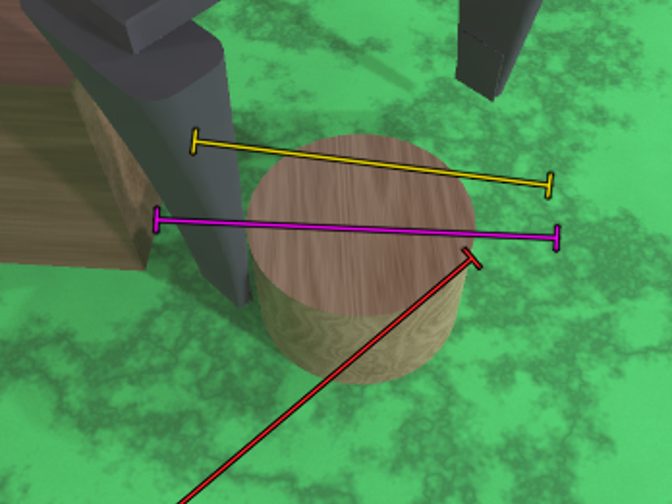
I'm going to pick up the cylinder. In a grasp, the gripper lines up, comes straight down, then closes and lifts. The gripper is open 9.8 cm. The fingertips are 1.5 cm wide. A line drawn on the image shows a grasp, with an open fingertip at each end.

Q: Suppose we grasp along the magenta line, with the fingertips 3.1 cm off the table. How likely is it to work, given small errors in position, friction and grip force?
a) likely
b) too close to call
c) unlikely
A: a
